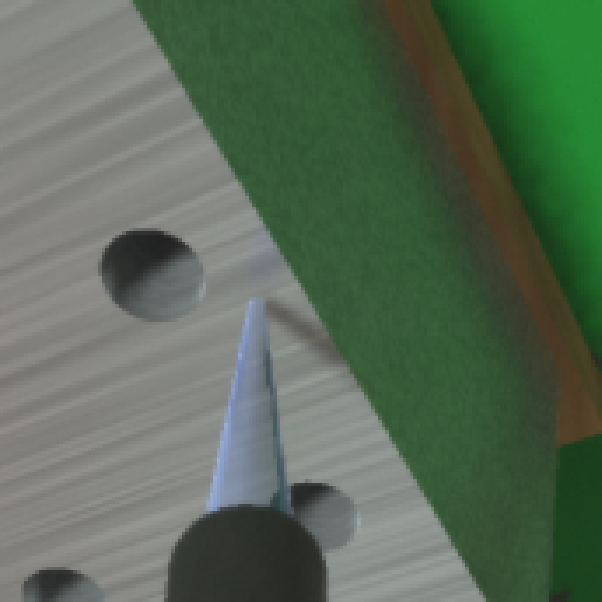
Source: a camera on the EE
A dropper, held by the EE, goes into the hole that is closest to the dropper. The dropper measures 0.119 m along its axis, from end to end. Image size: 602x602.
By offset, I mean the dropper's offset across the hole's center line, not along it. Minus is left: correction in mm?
-9.5 mm
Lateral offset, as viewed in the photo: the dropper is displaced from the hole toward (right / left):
Right
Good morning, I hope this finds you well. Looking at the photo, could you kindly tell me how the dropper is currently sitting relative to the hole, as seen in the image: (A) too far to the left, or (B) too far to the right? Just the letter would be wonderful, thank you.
B
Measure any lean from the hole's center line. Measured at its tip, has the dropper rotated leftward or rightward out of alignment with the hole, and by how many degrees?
Leftward, 2°
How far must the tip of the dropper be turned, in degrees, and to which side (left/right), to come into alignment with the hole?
2 degrees, right
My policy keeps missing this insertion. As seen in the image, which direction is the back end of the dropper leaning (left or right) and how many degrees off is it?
Right, 2 degrees
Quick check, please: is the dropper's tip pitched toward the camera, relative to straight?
No
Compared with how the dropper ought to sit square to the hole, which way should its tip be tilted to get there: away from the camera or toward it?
Toward it
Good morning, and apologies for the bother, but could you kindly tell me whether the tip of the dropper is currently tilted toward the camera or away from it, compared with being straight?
Away
